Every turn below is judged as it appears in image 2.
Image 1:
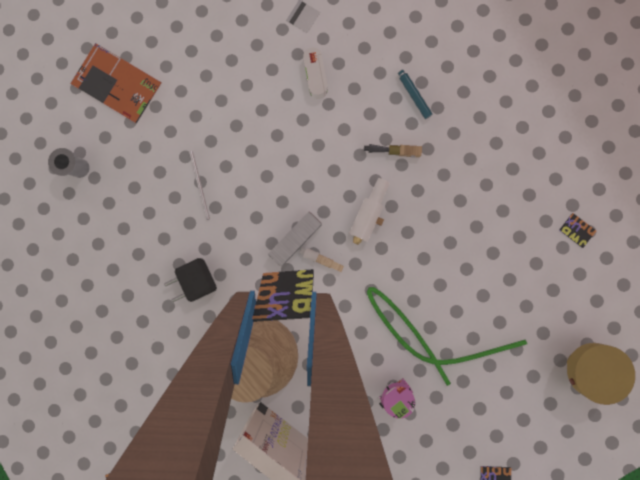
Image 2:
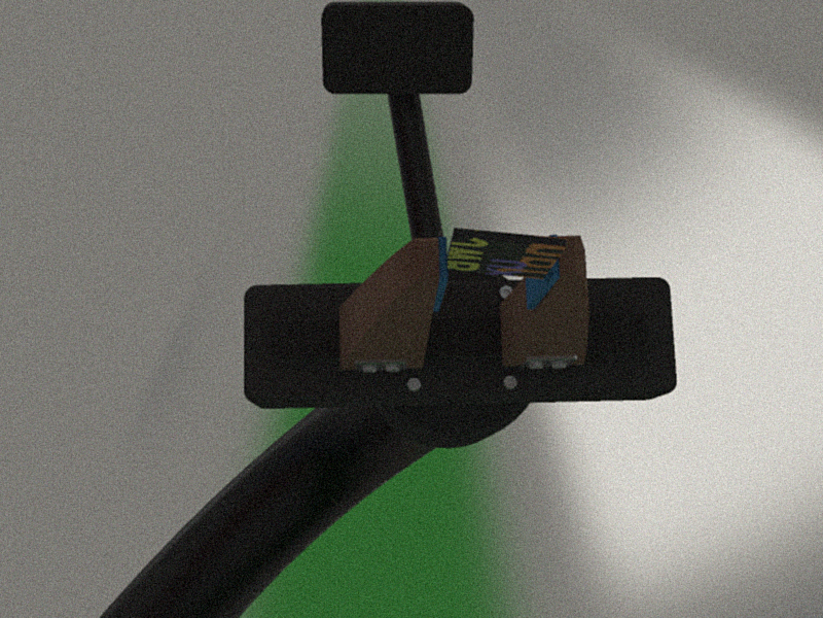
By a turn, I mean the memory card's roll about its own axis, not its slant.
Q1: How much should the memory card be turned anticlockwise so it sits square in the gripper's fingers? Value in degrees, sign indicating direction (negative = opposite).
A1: +7
